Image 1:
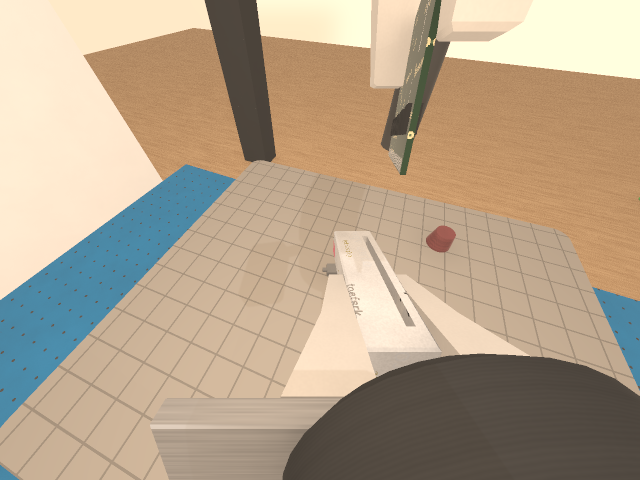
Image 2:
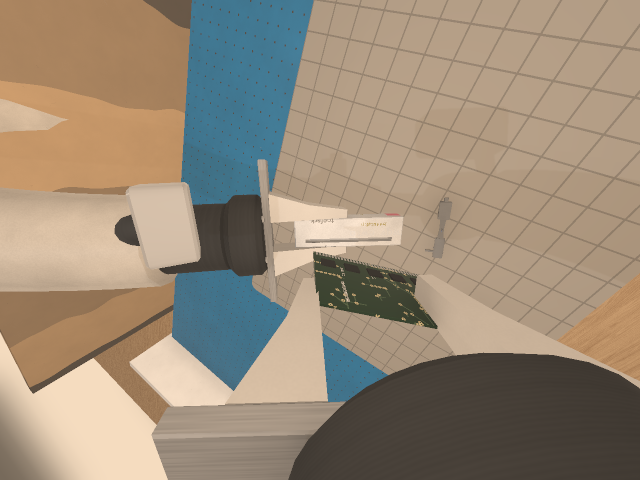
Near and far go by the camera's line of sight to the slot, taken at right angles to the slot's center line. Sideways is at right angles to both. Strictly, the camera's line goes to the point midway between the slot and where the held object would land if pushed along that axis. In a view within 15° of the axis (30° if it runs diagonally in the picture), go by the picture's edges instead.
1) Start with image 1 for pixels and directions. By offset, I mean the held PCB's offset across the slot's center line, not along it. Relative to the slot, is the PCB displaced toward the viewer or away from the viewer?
Away from the viewer
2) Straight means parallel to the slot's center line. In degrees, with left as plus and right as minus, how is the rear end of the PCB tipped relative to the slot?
-2°
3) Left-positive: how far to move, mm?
-1 mm
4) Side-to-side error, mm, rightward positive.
-1 mm
